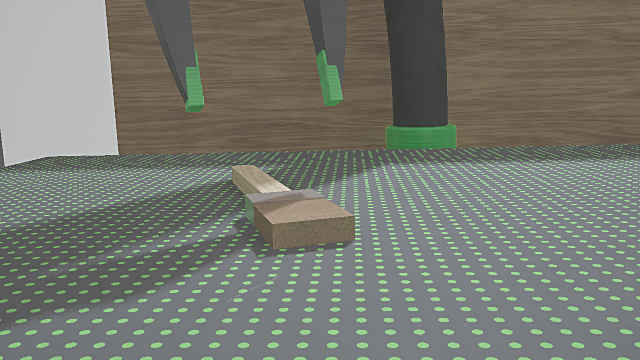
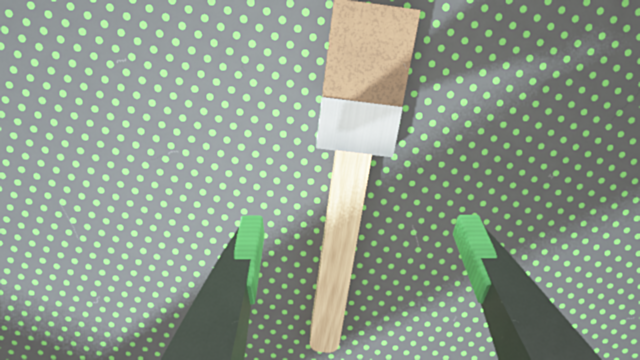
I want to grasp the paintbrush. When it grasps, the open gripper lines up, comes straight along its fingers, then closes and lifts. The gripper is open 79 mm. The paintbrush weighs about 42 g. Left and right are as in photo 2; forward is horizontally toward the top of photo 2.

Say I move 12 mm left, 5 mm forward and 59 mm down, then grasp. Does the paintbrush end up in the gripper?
Yes.

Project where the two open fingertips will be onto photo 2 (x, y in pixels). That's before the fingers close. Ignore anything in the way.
(255, 171) and (398, 170)

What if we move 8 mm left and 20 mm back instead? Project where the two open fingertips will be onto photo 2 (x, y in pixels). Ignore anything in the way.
(247, 267) and (431, 266)

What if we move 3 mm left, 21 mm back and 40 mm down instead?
(268, 229) and (419, 229)
